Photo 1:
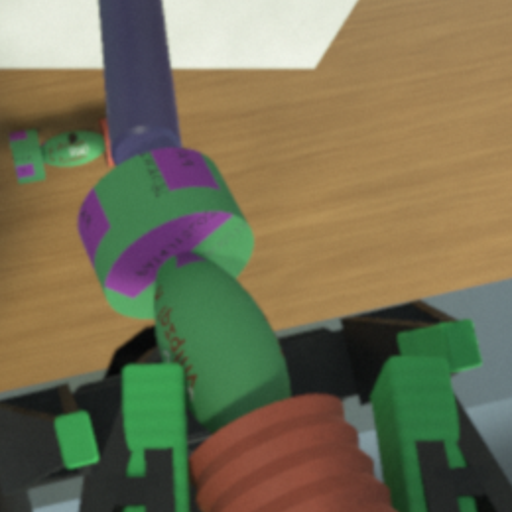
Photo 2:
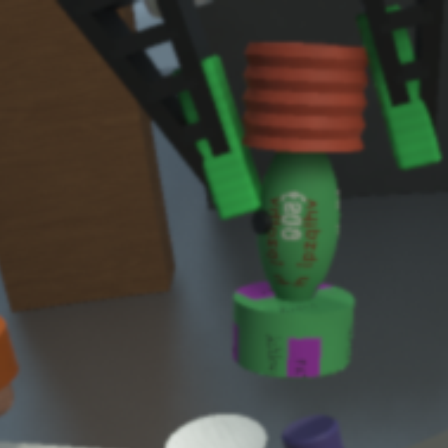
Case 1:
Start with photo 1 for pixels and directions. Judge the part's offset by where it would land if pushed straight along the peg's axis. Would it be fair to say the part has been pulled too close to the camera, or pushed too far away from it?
pulled

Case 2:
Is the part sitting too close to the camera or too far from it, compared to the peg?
Too close

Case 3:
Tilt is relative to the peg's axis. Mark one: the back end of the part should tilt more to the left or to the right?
left
